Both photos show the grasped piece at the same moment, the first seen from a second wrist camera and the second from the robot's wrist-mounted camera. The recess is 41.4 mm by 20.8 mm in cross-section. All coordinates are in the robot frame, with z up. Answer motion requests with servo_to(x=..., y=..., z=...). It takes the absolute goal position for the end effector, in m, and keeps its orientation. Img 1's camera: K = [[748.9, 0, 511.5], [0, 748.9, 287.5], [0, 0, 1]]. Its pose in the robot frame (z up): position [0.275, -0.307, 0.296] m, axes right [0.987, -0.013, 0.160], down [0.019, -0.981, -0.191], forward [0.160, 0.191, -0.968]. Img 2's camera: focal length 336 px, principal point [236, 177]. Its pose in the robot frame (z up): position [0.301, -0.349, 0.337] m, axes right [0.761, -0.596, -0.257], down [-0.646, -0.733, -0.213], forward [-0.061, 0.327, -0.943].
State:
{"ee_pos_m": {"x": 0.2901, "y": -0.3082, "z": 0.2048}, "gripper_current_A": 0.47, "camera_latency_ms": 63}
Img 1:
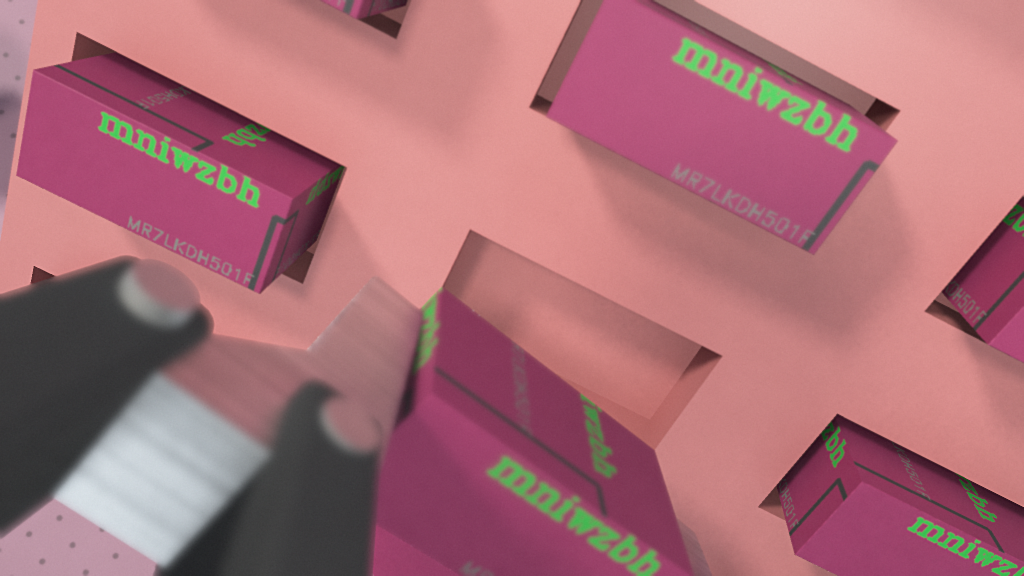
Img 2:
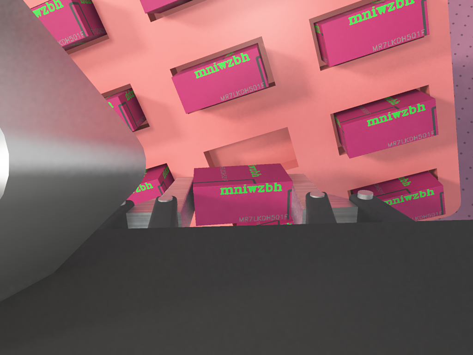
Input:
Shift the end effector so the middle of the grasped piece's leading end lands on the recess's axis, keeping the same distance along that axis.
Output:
servo_to(x=0.2951, y=-0.3103, z=0.2050)

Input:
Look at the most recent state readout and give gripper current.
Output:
0.47 A

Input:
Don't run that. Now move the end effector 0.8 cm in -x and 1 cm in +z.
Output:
servo_to(x=0.2821, y=-0.3082, z=0.2148)
